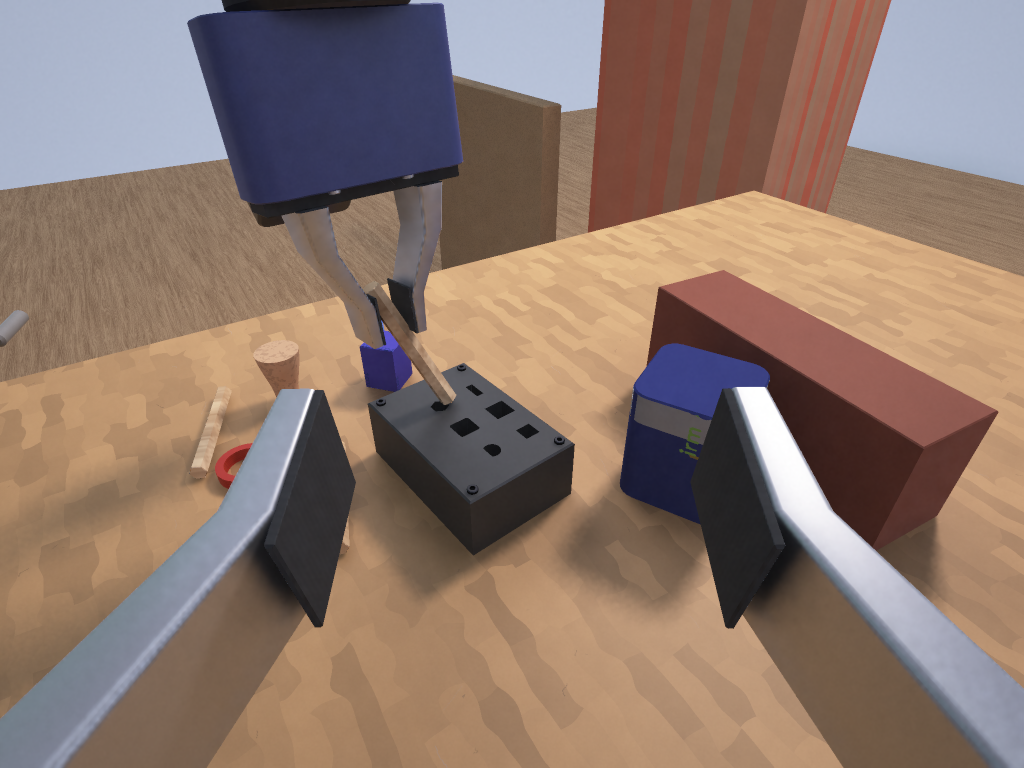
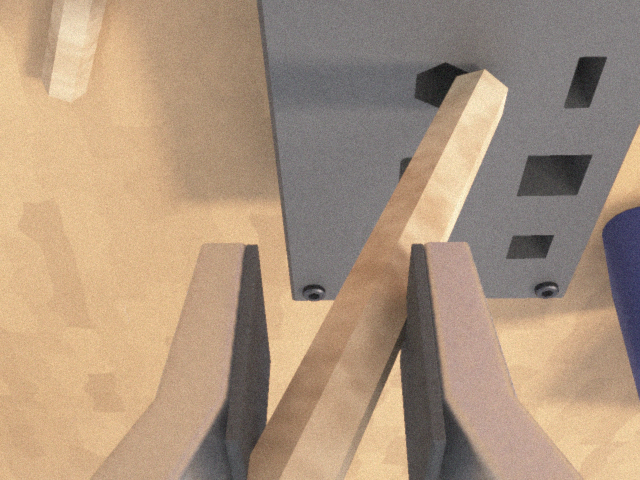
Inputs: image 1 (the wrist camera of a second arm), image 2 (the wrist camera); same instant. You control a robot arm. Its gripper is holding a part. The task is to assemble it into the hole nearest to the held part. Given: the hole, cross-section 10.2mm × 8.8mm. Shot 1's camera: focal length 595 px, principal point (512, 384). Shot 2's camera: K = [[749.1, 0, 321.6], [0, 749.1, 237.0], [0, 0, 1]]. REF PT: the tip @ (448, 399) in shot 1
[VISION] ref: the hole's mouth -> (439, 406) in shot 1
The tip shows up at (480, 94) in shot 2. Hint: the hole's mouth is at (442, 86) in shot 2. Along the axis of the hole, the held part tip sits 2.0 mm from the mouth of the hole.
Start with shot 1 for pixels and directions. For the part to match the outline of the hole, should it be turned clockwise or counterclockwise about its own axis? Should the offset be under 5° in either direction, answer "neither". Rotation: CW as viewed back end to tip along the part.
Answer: neither
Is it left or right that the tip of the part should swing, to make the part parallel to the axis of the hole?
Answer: left
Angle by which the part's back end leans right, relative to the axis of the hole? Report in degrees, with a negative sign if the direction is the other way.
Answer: -25
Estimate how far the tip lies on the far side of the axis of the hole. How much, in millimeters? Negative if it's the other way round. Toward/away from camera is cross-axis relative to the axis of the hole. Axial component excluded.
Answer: 3.0
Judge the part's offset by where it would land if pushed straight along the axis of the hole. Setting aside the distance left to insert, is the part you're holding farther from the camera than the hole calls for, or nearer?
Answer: Farther
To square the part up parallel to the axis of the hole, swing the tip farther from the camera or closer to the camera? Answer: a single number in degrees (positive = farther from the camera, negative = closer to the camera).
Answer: -2
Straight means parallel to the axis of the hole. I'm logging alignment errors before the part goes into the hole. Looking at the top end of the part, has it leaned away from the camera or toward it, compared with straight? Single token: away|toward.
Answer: toward
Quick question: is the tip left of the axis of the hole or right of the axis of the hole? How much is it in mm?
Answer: right, 5.1 mm
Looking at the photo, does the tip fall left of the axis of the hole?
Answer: no
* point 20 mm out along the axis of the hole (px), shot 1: (437, 375)
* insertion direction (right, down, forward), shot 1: [0.00, 0.82, 0.58]
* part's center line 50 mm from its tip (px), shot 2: (375, 308)
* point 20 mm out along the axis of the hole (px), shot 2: (454, 178)
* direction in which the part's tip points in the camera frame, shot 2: [0.39, -0.63, 0.67]
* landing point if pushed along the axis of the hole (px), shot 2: (478, 85)
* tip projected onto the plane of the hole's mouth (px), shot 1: (449, 401)
